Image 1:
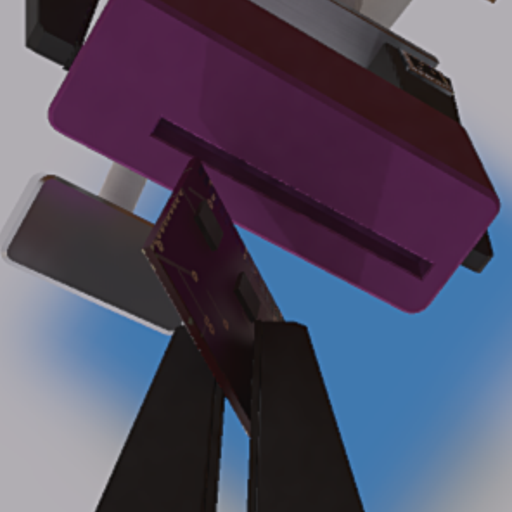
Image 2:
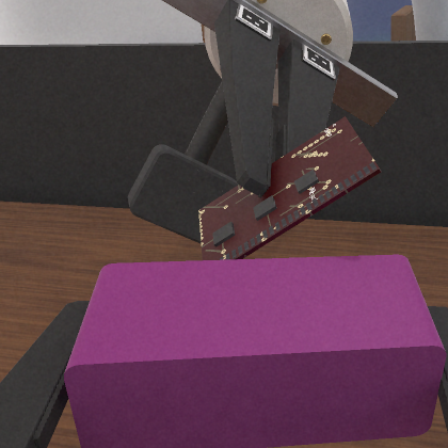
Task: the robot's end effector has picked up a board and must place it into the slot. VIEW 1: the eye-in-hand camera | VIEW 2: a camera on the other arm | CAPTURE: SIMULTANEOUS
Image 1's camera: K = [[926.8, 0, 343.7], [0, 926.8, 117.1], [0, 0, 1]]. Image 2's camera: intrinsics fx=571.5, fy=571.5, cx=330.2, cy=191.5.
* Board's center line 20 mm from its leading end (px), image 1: (249, 349)
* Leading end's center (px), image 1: (264, 288)
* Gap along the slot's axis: 6 mm
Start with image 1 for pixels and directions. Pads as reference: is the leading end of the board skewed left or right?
Right
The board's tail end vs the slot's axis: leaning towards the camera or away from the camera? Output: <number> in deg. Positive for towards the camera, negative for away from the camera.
3.1
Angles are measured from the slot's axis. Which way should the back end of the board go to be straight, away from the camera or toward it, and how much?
Away from the camera, 3.1 degrees.
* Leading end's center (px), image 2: (291, 225)
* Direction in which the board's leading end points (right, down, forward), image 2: [0.23, 0.50, -0.84]
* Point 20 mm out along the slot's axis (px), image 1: (299, 257)
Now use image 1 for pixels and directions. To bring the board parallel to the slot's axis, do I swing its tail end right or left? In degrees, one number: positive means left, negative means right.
-5.4
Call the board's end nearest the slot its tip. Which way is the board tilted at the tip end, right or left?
Right
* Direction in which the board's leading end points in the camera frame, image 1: [0.03, -0.31, 0.95]
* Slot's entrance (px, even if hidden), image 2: (283, 286)
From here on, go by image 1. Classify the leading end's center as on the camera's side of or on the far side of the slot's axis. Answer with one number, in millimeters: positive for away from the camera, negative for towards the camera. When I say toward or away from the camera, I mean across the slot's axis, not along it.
14
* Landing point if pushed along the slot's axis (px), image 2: (293, 238)
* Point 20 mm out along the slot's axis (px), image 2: (279, 243)
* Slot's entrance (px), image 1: (297, 202)
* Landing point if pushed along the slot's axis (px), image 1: (264, 271)
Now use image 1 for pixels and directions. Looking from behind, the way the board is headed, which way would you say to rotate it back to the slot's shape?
Counterclockwise.
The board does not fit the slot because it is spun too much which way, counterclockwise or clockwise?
clockwise
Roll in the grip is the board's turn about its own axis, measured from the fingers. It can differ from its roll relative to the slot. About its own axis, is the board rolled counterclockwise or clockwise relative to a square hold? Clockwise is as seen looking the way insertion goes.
Counterclockwise
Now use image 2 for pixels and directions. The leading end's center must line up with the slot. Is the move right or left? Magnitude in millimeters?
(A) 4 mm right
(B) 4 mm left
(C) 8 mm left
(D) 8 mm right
B
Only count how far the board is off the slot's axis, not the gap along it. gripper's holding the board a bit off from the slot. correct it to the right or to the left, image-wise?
to the left
